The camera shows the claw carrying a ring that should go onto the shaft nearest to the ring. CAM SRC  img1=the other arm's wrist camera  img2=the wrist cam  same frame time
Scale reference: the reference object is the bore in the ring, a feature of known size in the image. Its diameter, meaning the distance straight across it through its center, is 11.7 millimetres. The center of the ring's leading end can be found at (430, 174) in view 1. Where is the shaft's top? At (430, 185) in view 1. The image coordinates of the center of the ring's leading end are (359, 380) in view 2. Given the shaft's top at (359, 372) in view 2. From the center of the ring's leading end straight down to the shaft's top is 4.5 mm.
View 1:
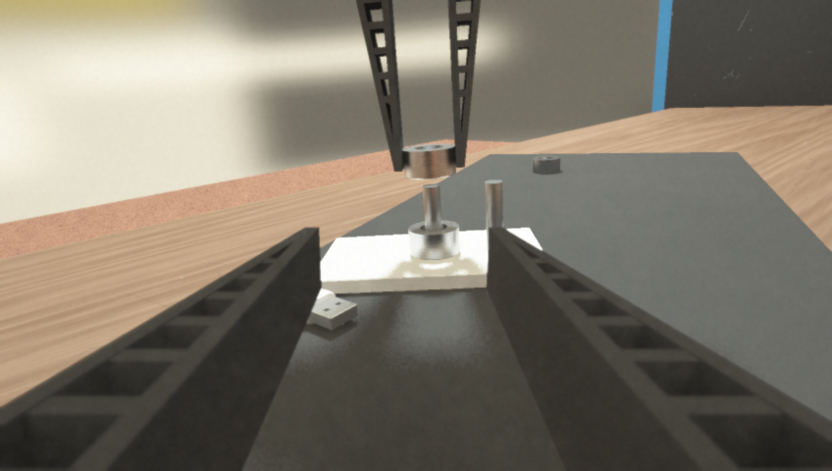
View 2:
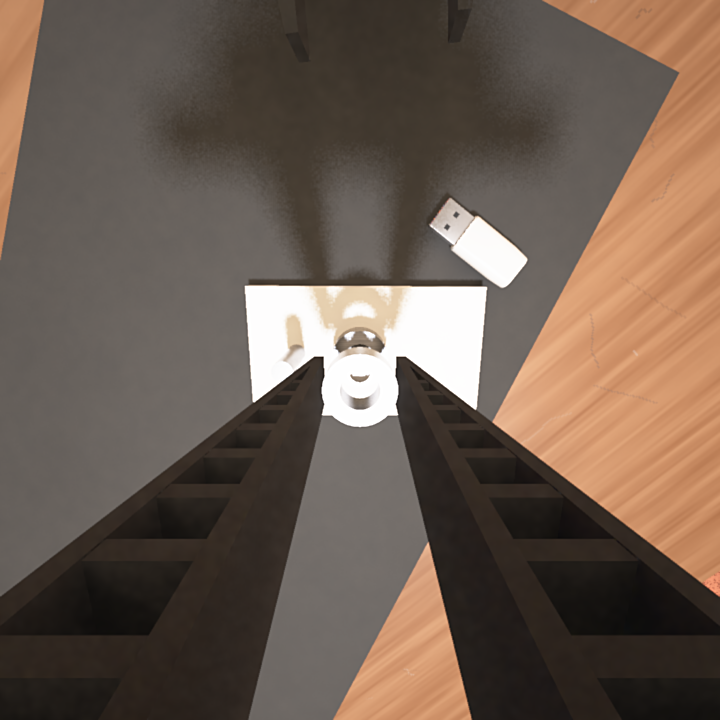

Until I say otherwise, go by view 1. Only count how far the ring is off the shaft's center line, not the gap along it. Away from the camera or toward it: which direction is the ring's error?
Away from the camera.
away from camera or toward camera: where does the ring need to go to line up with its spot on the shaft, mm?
toward camera, 1.3 mm
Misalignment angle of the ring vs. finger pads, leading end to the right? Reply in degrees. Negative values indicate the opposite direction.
0
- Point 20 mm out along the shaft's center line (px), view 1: (427, 136)
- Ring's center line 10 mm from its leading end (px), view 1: (428, 149)
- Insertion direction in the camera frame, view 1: [0.08, 0.95, 0.30]
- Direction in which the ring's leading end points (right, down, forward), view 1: [0.08, 0.95, 0.30]
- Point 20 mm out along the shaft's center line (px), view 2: (359, 392)
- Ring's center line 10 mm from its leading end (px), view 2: (360, 390)
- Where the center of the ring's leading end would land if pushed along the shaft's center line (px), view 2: (359, 376)
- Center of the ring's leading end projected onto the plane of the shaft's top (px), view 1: (430, 184)
